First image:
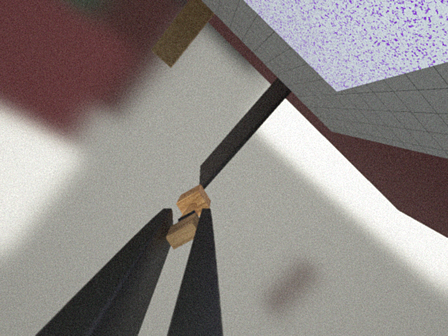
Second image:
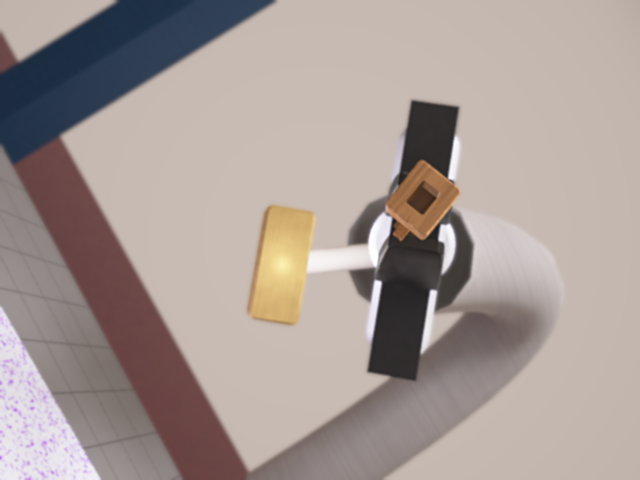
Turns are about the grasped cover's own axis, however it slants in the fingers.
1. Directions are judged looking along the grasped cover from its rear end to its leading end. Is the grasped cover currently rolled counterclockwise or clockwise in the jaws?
counterclockwise
